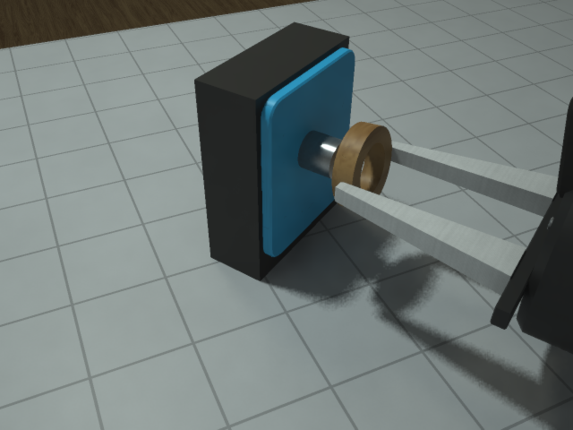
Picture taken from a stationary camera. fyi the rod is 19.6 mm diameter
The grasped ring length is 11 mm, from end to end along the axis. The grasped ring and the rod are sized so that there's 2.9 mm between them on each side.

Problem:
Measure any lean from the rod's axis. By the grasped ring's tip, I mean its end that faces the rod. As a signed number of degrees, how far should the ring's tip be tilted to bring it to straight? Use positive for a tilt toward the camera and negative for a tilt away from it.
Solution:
+3°
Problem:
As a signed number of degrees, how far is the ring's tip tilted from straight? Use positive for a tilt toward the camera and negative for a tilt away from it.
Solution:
-3°
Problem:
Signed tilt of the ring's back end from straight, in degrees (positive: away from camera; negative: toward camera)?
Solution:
-3°
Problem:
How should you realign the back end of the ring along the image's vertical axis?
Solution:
Tilt it down
